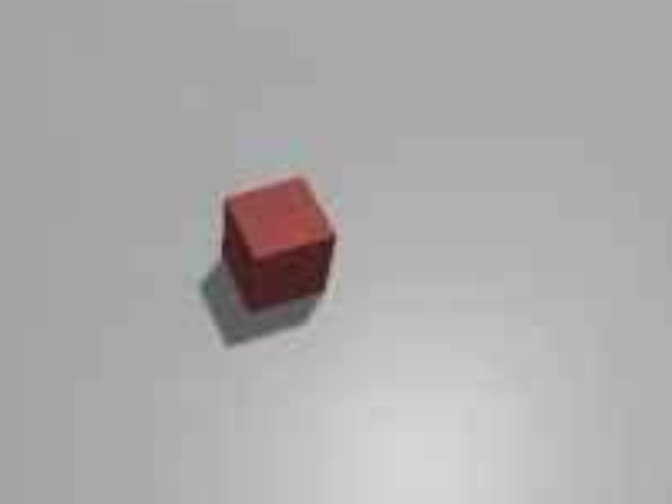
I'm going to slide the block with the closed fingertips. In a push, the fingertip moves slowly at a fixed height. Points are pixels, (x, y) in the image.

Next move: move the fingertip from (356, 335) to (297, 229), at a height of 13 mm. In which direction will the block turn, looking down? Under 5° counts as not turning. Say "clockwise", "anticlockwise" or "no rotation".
anticlockwise
